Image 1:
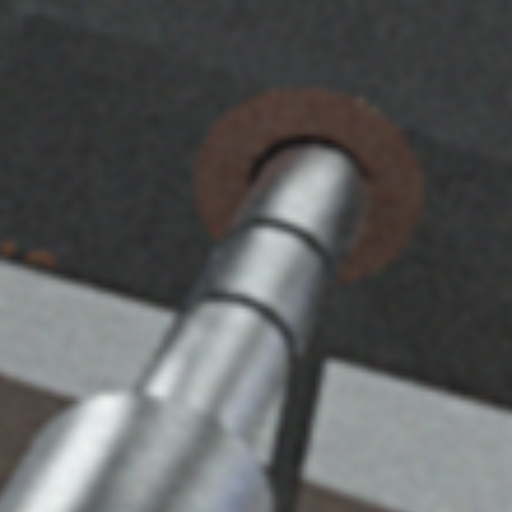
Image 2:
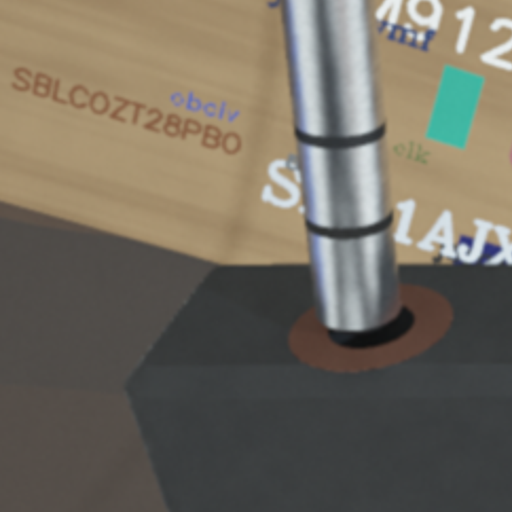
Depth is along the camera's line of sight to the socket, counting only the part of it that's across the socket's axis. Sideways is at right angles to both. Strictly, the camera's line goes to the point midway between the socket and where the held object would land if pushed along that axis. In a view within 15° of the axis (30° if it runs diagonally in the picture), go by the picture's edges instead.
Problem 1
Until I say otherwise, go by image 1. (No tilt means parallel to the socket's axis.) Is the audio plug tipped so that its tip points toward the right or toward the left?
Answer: Its tip points toward the right.
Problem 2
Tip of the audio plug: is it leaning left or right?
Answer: Right.
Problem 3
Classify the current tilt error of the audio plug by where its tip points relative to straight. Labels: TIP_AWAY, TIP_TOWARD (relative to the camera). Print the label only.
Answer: TIP_TOWARD
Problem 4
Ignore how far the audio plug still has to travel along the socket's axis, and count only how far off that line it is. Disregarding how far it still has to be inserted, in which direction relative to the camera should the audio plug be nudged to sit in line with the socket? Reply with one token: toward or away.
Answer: away
